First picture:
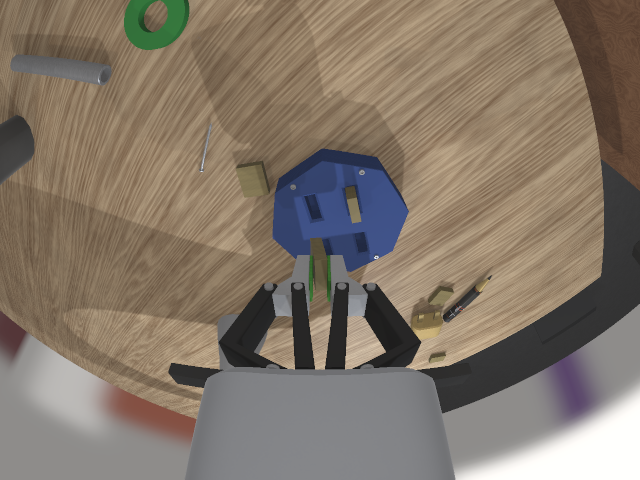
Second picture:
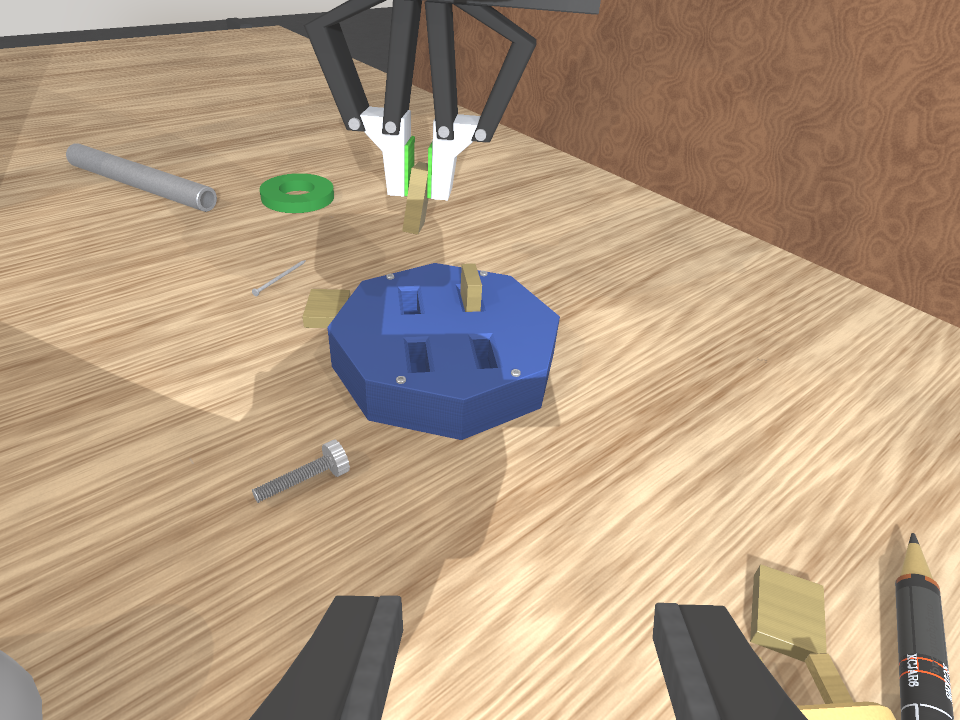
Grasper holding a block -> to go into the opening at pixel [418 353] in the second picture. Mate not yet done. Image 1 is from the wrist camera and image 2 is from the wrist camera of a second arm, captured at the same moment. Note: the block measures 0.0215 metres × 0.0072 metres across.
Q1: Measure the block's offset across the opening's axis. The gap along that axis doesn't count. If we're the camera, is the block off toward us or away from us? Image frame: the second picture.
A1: away from us

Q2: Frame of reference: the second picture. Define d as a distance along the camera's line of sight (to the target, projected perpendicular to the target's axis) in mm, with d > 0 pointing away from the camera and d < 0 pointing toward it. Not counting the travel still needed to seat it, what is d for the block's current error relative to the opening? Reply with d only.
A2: 39.0

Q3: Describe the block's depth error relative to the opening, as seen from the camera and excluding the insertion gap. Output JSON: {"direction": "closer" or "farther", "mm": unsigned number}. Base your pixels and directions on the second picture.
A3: {"direction": "farther", "mm": 39.0}

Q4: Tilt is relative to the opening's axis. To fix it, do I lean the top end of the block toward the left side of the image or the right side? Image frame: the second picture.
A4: Left side

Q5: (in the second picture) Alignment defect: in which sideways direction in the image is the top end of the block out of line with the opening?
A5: Right

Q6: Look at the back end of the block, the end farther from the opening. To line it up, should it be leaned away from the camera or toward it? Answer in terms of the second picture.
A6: Toward it

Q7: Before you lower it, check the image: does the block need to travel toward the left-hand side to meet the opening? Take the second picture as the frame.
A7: No

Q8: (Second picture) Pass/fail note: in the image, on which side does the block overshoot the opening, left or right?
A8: Left
